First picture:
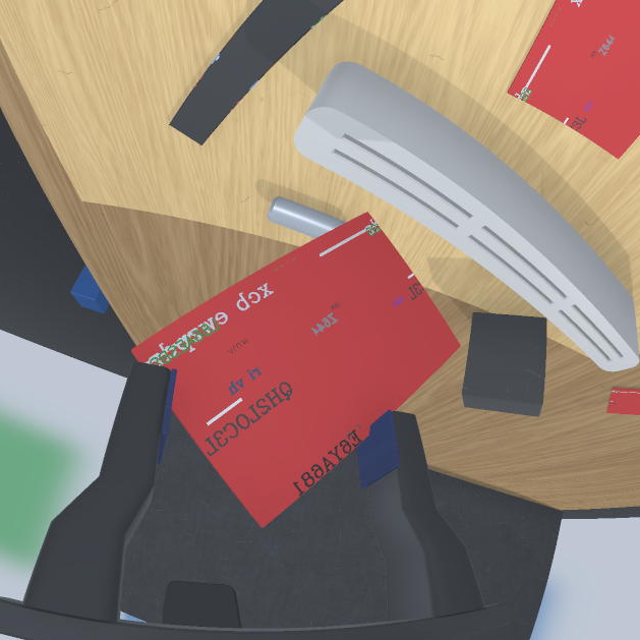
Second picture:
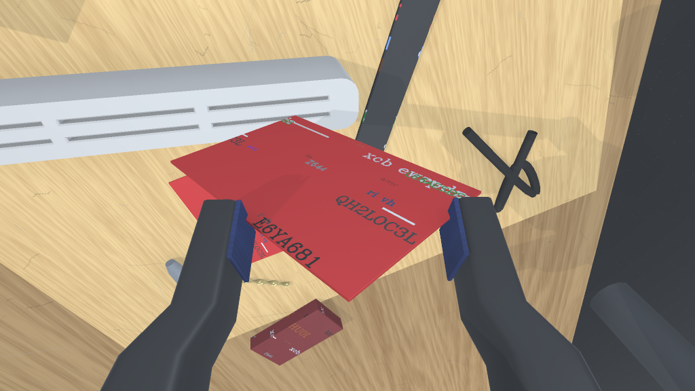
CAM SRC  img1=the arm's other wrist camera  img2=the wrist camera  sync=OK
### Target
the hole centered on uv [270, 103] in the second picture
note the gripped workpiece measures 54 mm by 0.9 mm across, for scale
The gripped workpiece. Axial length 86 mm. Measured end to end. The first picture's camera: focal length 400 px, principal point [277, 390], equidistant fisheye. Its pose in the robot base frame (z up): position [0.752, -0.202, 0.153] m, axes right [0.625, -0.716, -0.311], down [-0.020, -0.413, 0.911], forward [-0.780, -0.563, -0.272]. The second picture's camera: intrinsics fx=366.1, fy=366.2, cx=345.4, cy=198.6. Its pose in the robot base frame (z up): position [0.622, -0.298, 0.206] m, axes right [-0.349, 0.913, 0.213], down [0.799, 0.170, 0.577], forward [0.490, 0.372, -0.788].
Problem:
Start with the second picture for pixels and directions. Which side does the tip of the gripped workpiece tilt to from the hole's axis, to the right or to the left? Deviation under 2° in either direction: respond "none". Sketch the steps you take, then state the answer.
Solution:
Tip at [239, 136]
50 mm back along its center line: [327, 183]
If it were straight, that would be at [236, 216]
The difference has a component of 93.1 px to the right
At about 3.49 px/mm, that's 93.1 / 3.49 = 26.7 mm
Its back end leans asin(26.7 / 50) = 32° that way, so its tip points to the left
=> left

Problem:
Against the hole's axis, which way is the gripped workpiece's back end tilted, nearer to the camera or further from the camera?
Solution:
nearer

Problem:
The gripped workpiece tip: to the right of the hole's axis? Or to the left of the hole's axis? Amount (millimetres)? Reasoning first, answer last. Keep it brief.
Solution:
Tip at [239, 136], hole at [270, 103]
Gap along the axis ≈ 33.3 mm
Pushed straight in, it lands at [240, 104]
Its miss has a component of 29.6 px to the left
Scale that way ≈ 2.24 px/mm
Offset = 29.6 / 2.24 = 13.2 mm
=> left, 13.2 mm

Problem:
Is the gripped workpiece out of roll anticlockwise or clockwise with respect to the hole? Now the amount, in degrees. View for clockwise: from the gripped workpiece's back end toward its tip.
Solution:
0°
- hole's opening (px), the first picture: [400, 189]
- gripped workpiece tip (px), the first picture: [416, 278]
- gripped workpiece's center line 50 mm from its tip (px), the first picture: [305, 359]
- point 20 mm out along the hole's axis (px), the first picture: [392, 227]
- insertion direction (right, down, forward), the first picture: [0.31, -0.91, 0.27]
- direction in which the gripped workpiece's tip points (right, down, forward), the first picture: [0.75, -0.57, 0.33]
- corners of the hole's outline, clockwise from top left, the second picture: [209, 107], [326, 96], [326, 100], [210, 110]
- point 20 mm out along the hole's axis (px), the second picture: [272, 121]
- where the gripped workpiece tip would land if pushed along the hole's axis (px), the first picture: [427, 209]

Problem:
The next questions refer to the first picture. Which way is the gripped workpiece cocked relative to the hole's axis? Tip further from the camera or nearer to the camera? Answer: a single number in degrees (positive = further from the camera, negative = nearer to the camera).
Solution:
15
